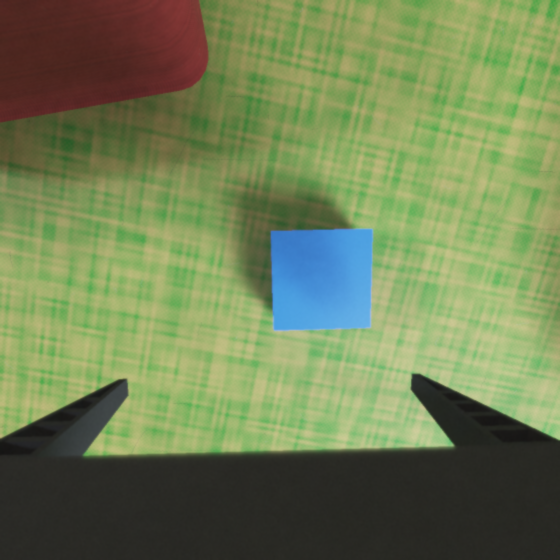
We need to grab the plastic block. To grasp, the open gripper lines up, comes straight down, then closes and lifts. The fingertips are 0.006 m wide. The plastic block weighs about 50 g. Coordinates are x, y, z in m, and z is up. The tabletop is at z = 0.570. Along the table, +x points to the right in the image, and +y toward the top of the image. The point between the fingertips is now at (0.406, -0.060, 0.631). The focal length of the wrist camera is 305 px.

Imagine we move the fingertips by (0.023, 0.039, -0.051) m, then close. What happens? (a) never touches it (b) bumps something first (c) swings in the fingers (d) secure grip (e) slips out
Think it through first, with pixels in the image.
Open fingertips: (215, 261) and (413, 260)
Their height above the table: 0.009 m
Way in: clear.
The fingers overlap it by 0.018 m from their tips.
Width at the pads: 0.044 m
Once gripped, the pads press on it head-on.
Weight: about 50 g
Center of mass: (317, 276), 0.007 m horizontally from the middle of where it's gripped
The pads can hold that.
Answer: d

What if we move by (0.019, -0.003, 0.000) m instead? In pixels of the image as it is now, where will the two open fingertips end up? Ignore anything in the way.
(182, 393) and (460, 388)

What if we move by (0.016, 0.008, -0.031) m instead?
(193, 335) and (415, 332)
